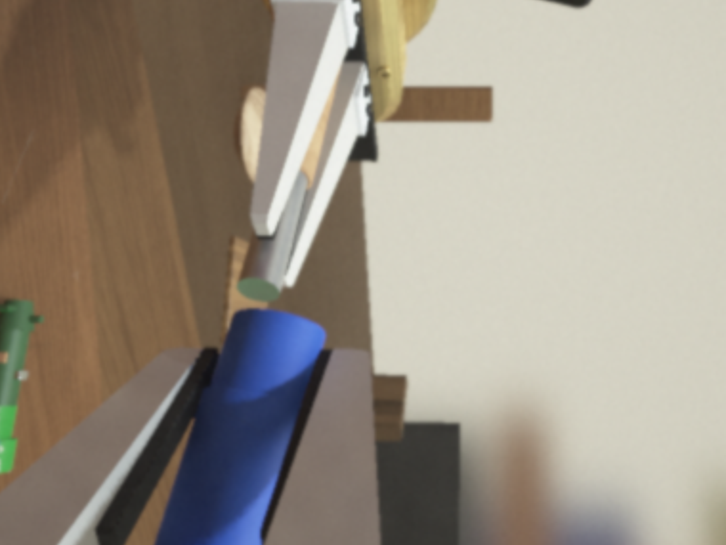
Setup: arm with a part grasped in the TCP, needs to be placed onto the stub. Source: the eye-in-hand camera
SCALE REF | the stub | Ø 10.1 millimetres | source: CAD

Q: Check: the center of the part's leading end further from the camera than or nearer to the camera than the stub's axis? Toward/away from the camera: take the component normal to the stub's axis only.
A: nearer

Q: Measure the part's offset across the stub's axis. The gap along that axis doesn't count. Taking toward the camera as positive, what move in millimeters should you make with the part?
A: -37.8 mm

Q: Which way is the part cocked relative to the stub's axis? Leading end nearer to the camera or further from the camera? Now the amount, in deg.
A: 13° nearer

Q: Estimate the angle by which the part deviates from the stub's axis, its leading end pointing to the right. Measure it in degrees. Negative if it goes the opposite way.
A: 2

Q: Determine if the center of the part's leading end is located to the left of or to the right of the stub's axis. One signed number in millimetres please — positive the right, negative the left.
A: 5.6

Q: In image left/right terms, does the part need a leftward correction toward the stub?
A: Yes

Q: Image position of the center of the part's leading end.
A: (279, 324)

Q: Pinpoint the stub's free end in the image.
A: (258, 290)

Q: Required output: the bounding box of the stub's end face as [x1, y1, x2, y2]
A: [236, 278, 279, 301]

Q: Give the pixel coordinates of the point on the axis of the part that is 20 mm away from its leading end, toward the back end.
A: (244, 449)

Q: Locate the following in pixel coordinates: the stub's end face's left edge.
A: (236, 285)

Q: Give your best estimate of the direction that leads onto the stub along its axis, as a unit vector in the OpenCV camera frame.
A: [0.05, -0.76, 0.65]

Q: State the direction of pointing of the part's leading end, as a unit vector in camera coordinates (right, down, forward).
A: [0.15, -0.87, 0.47]

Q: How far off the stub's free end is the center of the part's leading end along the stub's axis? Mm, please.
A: 28.0 mm

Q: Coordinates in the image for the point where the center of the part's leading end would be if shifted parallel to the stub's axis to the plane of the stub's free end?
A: (310, 197)

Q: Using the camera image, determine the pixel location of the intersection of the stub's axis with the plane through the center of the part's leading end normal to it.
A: (226, 404)
